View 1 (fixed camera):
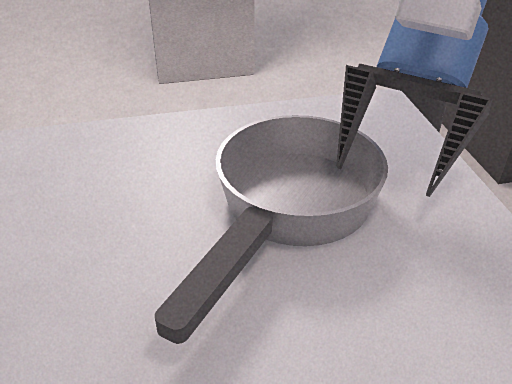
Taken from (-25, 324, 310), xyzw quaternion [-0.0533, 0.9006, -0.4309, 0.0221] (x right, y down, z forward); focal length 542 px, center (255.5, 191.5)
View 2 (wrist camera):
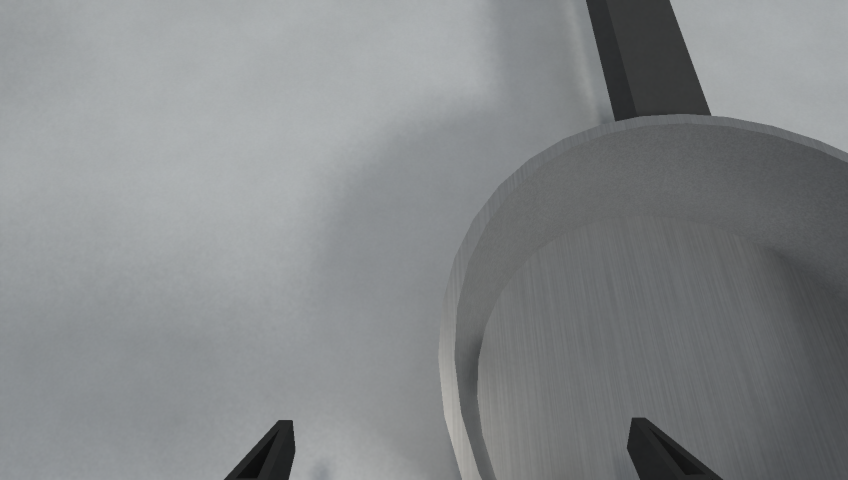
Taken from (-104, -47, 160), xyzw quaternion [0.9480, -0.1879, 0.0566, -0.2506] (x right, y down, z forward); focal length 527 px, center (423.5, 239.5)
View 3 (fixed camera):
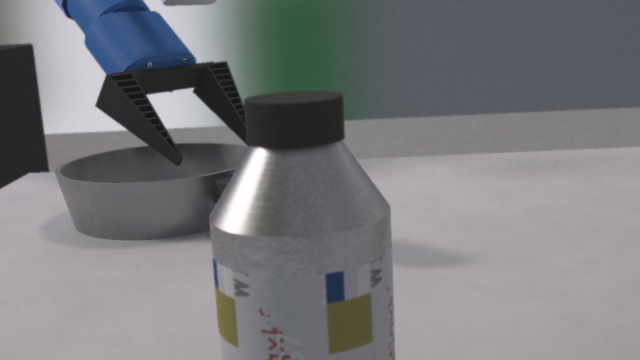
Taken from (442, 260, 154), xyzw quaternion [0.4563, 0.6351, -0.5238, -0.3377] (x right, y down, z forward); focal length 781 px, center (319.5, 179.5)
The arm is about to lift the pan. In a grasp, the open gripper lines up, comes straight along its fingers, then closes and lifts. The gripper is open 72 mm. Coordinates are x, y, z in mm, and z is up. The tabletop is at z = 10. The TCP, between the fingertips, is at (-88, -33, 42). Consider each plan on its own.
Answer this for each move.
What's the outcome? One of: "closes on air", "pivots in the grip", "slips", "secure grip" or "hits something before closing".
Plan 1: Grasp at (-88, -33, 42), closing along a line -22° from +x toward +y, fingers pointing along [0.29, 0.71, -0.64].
pivots in the grip
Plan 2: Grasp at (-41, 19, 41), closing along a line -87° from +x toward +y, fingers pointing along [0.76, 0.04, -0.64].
pivots in the grip
